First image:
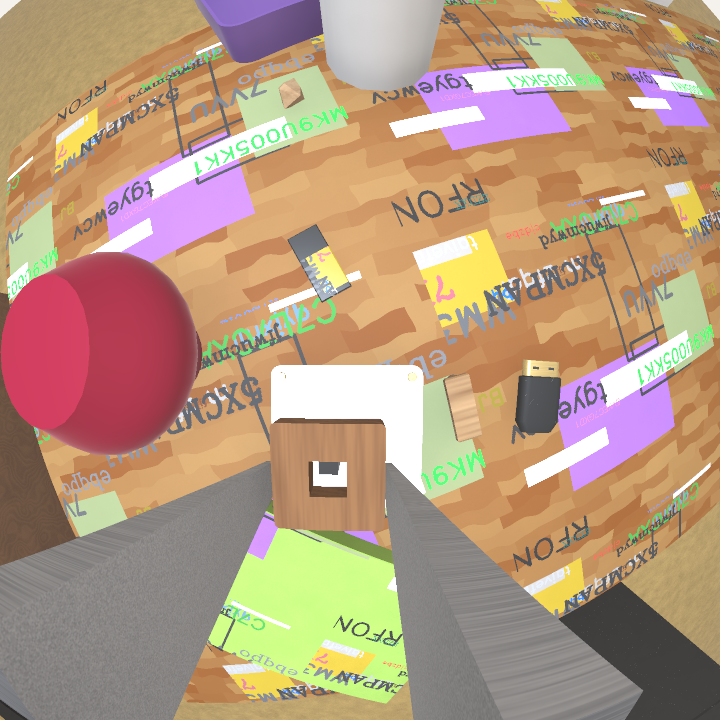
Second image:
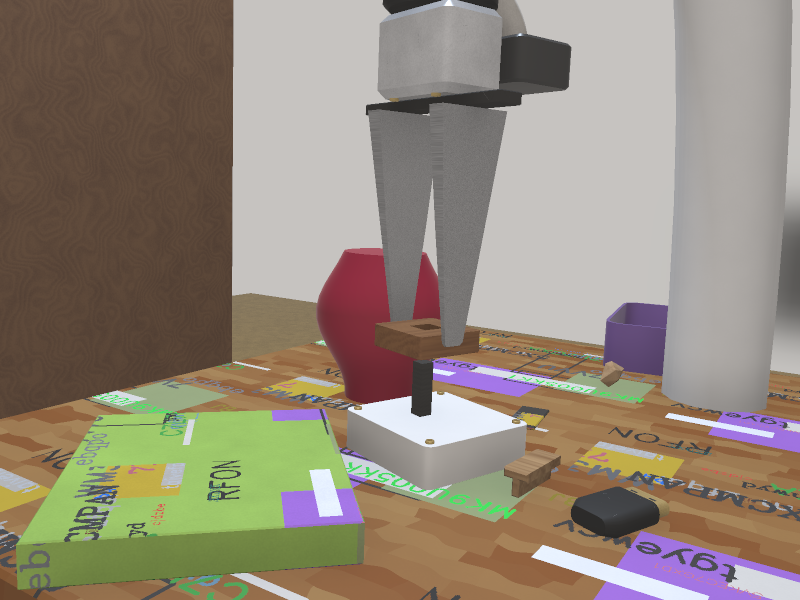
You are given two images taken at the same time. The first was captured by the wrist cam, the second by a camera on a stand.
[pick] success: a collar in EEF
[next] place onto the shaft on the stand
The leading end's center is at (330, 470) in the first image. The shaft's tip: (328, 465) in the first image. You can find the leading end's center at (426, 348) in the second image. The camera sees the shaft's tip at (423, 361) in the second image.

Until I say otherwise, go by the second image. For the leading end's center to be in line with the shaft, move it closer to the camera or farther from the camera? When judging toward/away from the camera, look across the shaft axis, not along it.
Farther
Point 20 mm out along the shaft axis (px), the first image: (323, 481)
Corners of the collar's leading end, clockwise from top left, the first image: (276, 417), (383, 418), (382, 517), (281, 515)
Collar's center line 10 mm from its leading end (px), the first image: (328, 478)
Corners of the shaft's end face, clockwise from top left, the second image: (413, 360), (424, 359), (433, 362), (422, 363)
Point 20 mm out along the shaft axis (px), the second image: (424, 325)
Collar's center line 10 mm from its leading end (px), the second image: (427, 330)
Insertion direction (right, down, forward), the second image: [-0.04, 0.99, 0.14]
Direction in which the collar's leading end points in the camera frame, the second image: [-0.04, 0.99, 0.14]
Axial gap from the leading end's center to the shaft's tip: 0.7 cm
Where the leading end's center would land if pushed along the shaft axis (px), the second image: (425, 362)
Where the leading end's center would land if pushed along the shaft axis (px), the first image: (331, 464)
